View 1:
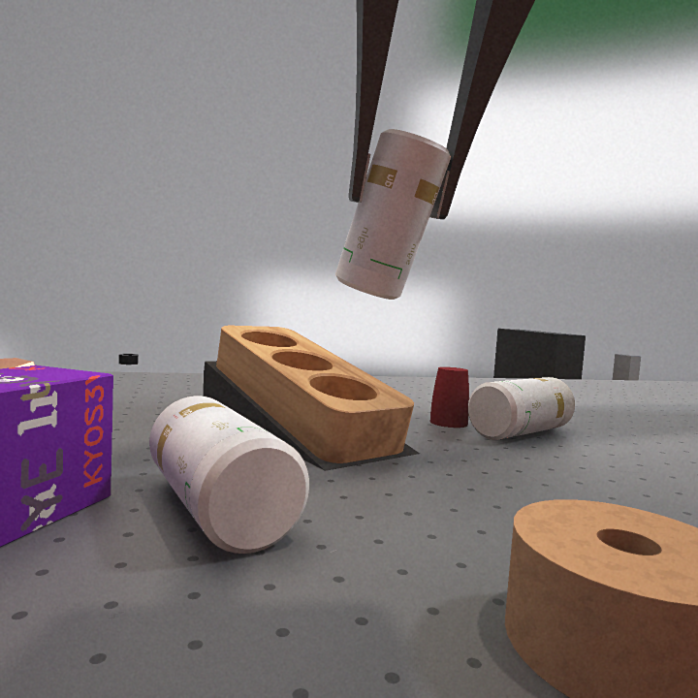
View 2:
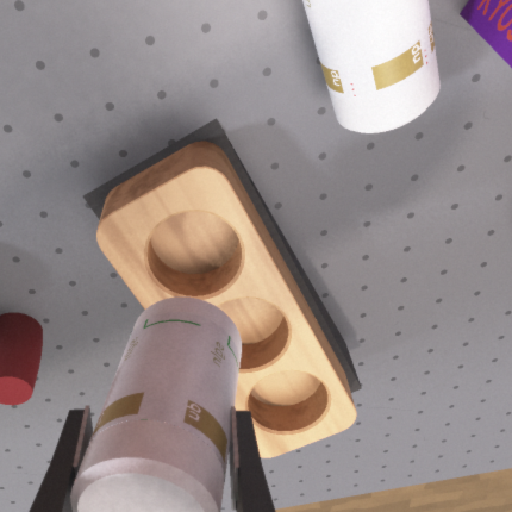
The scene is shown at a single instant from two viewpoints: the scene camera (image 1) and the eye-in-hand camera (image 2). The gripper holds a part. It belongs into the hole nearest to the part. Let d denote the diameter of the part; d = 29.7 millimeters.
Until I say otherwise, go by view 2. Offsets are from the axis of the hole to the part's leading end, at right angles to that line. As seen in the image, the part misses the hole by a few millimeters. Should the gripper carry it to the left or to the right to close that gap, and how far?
To the right, 1.6 mm
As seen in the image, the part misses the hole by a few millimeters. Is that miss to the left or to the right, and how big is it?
To the left, 1.6 mm
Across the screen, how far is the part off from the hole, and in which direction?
1.6 mm to the left
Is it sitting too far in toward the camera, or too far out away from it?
Too far out away from it
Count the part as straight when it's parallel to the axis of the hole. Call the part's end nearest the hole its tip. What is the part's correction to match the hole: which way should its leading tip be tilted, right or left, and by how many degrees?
Left, 7 degrees
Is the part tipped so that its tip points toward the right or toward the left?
Its tip points toward the right.
